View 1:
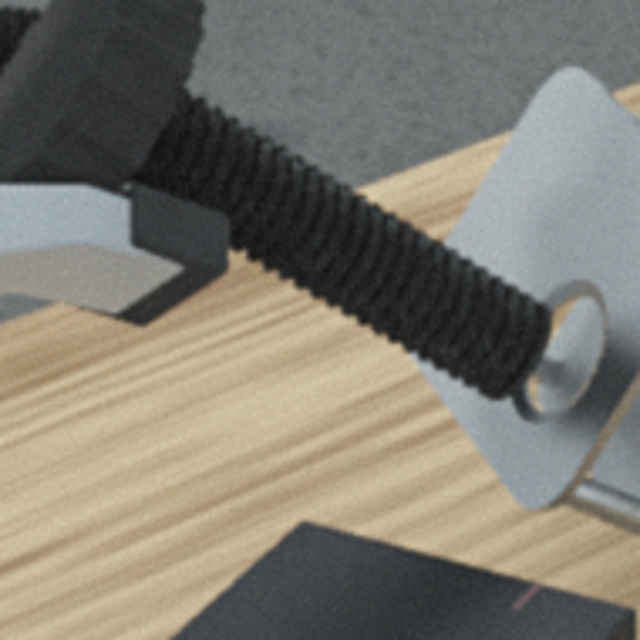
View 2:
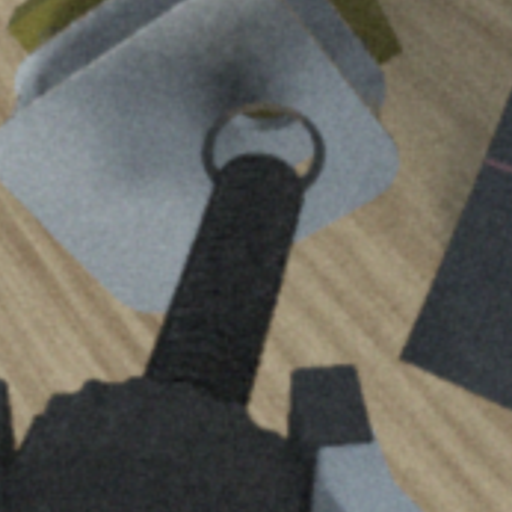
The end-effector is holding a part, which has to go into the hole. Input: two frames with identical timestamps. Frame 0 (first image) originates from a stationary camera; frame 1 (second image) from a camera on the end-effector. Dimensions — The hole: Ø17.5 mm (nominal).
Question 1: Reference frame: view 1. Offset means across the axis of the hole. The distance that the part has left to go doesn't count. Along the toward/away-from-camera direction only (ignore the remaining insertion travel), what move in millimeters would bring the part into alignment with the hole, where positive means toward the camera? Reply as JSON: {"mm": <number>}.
{"mm": 3.7}
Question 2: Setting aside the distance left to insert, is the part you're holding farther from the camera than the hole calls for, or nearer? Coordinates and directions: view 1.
Farther
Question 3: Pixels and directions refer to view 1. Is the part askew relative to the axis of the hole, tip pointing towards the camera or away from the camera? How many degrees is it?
Towards, 8°
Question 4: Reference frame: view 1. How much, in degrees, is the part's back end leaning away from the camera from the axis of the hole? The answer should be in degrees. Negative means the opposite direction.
+8
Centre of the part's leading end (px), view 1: x=521, y=354
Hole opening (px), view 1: x=558, y=351
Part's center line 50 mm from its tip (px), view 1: x=219, y=175
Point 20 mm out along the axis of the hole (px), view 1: x=442, y=300
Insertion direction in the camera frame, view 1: [0.70, 0.32, 0.63]
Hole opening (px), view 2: x=263, y=155
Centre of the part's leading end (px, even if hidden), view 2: x=261, y=186
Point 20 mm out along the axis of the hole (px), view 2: x=263, y=224
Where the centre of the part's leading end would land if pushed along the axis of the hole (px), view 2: x=261, y=176
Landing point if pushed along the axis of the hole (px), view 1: x=538, y=361
